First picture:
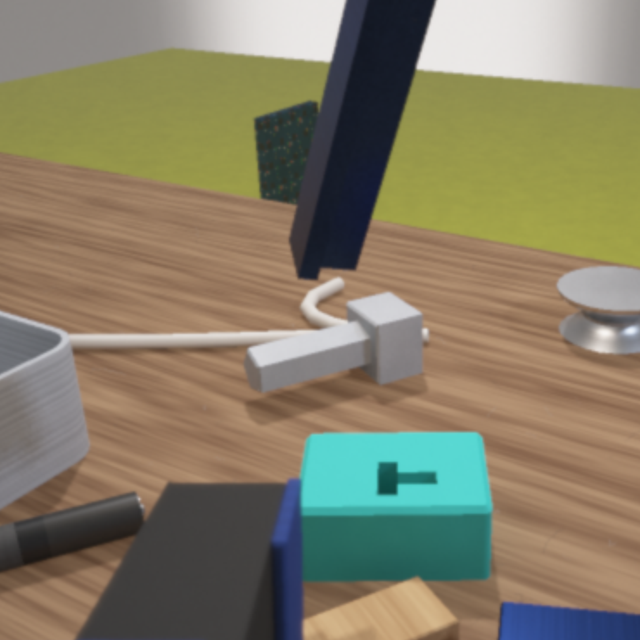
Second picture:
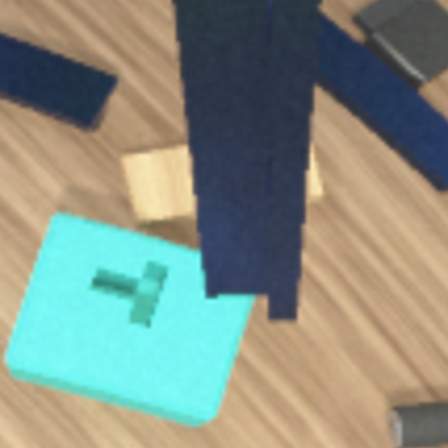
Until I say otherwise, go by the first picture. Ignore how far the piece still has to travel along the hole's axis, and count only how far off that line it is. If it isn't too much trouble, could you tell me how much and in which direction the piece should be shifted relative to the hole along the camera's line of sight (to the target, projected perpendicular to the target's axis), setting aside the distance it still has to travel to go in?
9.6 mm toward the camera
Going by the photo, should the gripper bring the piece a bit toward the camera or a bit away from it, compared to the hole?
A bit toward the camera, 9.6 mm.
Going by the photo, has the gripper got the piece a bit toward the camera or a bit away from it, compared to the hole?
A bit away from the camera, 9.6 mm.
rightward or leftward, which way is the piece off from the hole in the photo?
leftward
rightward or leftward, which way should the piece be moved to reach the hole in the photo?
rightward
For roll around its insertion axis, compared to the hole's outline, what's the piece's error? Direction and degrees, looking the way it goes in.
Counterclockwise 15°
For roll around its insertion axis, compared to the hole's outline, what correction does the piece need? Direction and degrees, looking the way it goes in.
Clockwise 15°
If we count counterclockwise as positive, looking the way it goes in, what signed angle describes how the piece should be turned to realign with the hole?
-15°
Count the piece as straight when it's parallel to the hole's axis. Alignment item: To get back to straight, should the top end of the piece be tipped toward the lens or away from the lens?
The top end should be tipped 15° away from the lens.
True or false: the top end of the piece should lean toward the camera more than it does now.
False
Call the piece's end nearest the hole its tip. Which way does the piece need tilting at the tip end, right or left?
Right
